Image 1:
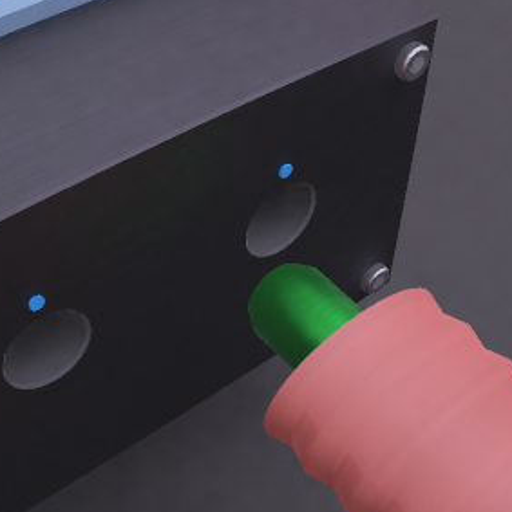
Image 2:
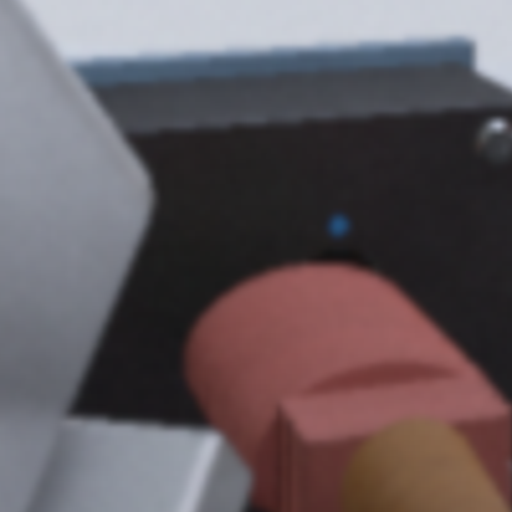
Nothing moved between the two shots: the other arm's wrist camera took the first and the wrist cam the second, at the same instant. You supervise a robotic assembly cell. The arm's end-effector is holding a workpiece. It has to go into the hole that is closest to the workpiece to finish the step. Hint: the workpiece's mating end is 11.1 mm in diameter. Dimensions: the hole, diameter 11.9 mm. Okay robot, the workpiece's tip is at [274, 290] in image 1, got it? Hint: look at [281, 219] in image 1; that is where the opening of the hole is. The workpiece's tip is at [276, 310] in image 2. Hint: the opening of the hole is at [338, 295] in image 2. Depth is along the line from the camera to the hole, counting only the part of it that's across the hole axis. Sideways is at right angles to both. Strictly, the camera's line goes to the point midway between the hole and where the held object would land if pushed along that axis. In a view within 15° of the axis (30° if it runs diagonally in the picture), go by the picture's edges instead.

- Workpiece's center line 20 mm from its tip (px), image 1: [385, 392]
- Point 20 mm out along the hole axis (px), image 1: [381, 305]
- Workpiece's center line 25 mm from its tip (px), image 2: [328, 380]
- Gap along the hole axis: 11.2 mm
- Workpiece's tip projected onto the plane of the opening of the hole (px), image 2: [257, 285]
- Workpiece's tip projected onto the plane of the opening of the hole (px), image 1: [220, 240]

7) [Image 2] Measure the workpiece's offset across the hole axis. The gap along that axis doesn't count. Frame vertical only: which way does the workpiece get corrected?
Toward the bottom

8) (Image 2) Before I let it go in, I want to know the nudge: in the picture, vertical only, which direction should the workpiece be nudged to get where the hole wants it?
Down

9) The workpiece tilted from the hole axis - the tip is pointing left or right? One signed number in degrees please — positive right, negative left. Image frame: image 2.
0

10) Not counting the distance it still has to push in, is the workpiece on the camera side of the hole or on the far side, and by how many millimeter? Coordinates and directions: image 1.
On the camera side, 7.8 mm.

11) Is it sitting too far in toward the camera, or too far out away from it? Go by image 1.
Too far in toward the camera
